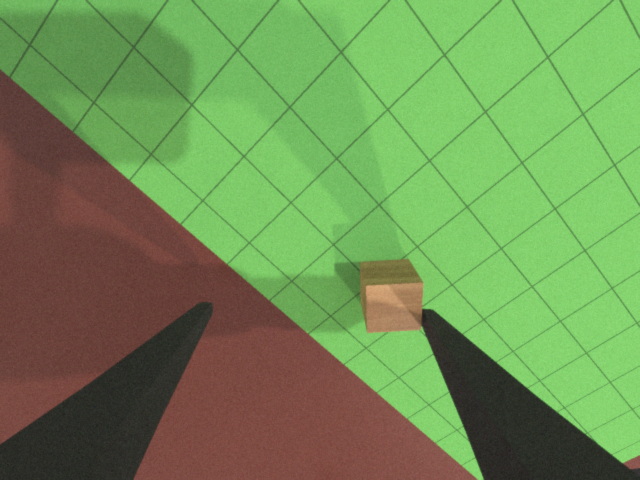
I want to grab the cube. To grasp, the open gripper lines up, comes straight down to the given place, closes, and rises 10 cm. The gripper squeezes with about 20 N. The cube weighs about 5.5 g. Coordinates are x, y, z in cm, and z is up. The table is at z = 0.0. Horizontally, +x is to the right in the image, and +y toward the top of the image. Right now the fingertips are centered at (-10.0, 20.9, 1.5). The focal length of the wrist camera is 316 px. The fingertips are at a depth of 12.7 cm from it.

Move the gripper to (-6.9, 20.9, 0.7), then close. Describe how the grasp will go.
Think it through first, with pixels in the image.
Open fingertips: (292, 296) and (488, 302)
Their height above the table: 0.7 cm
Way in: clear.
The fingers overlap it by 1.4 cm from their tips.
Width at the pads: 2.1 cm
Once gripped, the pads press on it about 5° from head-on.
Weight: about 5.5 g
Center of mass: (388, 294), 0.5 cm horizontally from the middle of where it's gripped
The pads can hold that.
Answer: It's held firmly, and lifts cleanly.

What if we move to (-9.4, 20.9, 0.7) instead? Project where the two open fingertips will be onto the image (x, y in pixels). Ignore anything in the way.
(232, 296) and (427, 302)

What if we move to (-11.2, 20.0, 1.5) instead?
(186, 325) and (388, 330)
